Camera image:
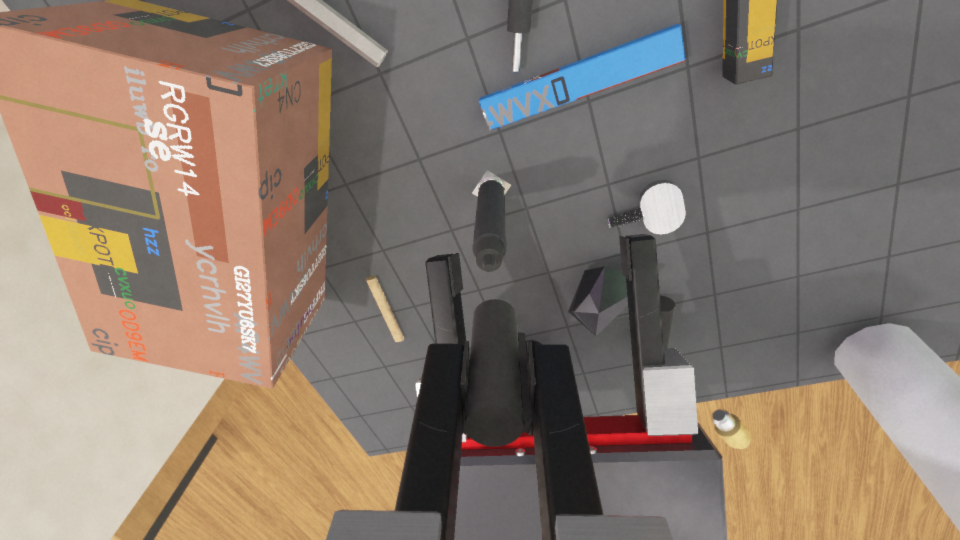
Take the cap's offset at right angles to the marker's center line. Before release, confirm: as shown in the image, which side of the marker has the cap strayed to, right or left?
Right
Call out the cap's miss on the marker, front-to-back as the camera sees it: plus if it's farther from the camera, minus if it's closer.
+9 mm
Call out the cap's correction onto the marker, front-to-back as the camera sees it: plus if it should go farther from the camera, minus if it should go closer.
-9 mm
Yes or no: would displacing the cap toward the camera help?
Yes
